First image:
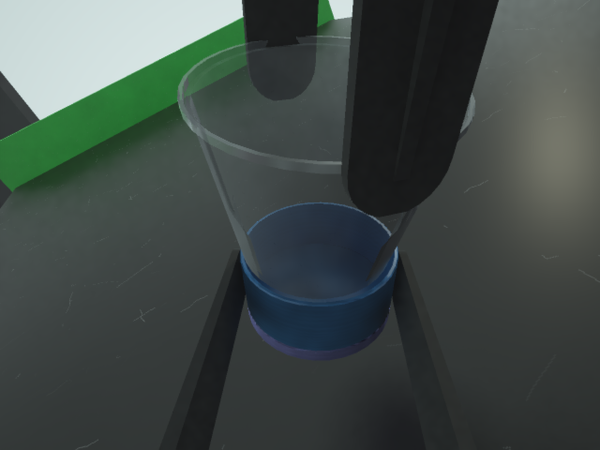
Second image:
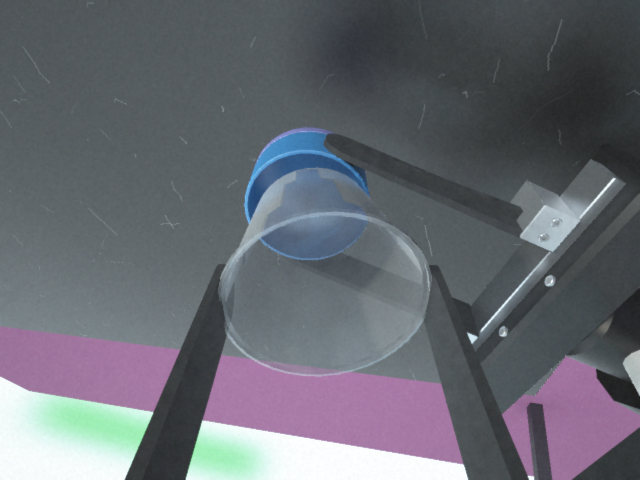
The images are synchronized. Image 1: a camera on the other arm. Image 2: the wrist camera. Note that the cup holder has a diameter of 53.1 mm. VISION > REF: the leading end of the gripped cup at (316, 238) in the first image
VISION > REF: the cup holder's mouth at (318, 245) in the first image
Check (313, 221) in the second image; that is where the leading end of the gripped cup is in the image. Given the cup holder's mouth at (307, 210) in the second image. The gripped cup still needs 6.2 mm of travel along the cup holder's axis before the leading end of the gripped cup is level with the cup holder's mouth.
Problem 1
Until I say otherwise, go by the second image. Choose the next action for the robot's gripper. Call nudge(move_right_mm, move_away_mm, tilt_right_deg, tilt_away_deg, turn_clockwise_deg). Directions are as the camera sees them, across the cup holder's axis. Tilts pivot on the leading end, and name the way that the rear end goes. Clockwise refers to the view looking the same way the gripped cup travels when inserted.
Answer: nudge(-3.1, -1.9, -6, 1, 0)
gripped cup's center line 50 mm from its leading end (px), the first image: (324, 96)
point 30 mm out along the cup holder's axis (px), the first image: (318, 171)
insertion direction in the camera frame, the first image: [0.02, 0.79, 0.61]
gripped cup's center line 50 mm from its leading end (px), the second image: (325, 298)
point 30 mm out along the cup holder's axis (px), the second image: (304, 249)
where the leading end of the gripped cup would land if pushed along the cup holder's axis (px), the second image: (314, 214)
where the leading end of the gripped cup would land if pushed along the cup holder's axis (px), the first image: (316, 252)
